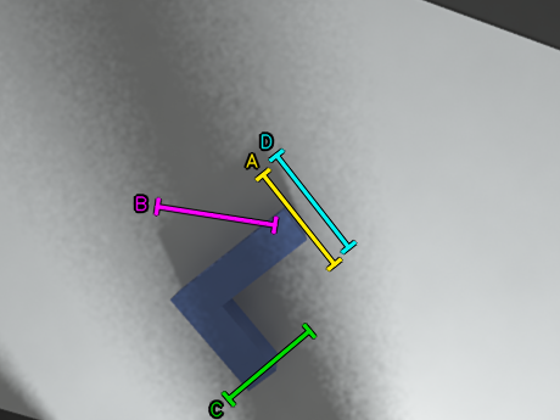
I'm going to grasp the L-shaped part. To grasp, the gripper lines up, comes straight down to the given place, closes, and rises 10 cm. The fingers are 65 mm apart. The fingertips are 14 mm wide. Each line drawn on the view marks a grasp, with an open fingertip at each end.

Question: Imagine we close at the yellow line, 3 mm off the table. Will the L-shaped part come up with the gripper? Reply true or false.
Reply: true
